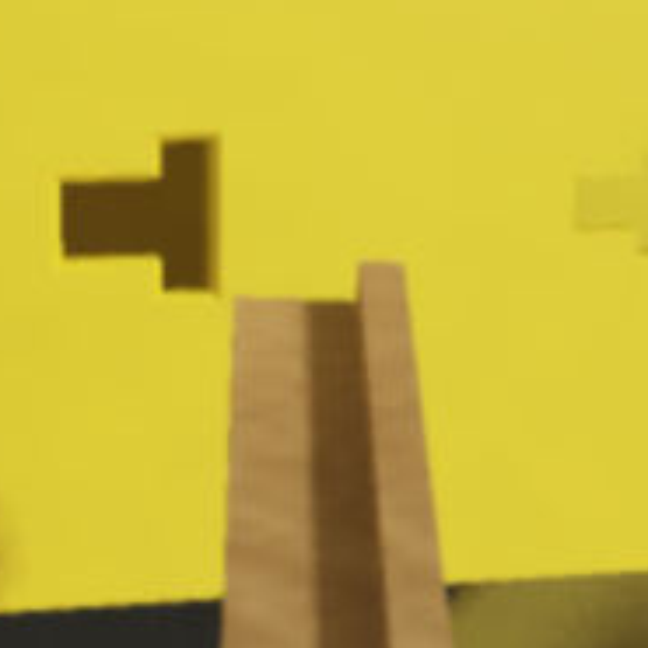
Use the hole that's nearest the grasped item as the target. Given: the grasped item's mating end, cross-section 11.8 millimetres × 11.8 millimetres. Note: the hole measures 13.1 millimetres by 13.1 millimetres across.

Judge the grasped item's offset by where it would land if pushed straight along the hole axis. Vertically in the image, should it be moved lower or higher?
Higher
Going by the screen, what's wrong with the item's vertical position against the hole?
It's low
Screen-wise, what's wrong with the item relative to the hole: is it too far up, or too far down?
It's too far down on the screen.
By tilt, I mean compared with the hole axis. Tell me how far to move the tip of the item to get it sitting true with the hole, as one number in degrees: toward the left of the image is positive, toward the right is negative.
14°
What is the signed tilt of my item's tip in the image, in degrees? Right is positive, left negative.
14°
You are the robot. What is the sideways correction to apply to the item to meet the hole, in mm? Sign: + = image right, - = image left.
-7 mm
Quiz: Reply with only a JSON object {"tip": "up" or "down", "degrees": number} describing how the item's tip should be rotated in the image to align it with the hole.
{"tip": "down", "degrees": 18}
